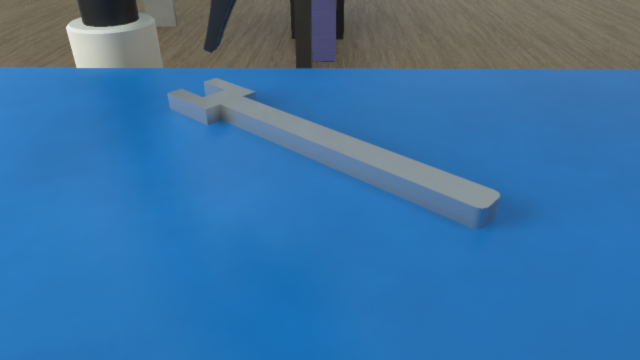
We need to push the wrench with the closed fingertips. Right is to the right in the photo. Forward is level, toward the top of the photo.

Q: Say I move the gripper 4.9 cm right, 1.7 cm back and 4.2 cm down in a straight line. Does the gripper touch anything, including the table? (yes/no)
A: no
